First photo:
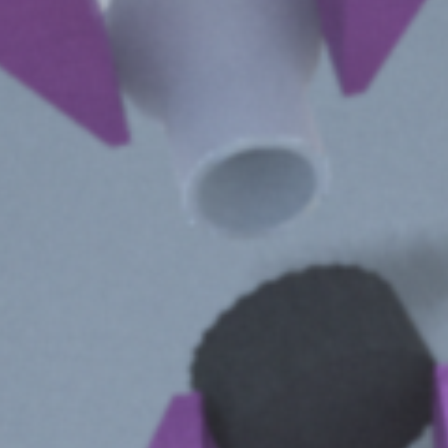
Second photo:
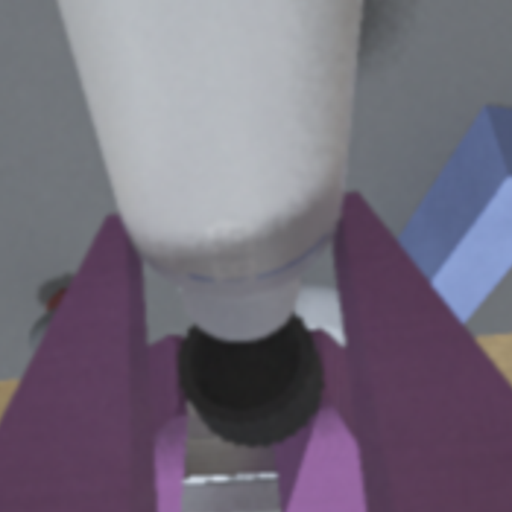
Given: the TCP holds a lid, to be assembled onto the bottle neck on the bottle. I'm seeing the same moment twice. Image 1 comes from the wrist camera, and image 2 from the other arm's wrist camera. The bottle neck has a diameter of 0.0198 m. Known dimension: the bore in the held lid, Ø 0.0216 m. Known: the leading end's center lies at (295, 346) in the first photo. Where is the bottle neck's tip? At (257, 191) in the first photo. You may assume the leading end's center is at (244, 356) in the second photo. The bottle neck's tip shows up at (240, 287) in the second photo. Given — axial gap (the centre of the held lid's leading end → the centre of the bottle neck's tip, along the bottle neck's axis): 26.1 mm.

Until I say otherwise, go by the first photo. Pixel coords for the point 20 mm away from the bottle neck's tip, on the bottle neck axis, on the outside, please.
(289, 311)
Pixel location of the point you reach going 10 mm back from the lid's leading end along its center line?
(328, 408)
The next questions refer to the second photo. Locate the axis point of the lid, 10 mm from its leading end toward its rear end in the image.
(255, 378)
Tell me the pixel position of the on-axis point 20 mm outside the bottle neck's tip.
(245, 336)
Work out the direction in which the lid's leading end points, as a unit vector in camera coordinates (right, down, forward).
[-0.22, -0.53, -0.82]
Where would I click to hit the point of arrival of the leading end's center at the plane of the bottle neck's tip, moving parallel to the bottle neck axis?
(238, 295)
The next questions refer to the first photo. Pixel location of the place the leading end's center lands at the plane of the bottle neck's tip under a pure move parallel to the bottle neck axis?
(252, 184)
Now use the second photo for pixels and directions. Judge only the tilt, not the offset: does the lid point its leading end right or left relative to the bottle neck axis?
Left
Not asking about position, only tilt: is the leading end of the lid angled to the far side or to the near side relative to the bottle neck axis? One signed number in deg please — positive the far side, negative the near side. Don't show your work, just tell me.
4
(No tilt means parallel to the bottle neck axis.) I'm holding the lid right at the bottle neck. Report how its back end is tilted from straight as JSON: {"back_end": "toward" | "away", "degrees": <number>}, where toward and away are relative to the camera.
{"back_end": "toward", "degrees": 4}
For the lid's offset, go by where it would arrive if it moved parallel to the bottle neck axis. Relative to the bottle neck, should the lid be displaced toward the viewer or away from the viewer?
Away from the viewer
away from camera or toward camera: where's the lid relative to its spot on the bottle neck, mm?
toward camera, 1.5 mm
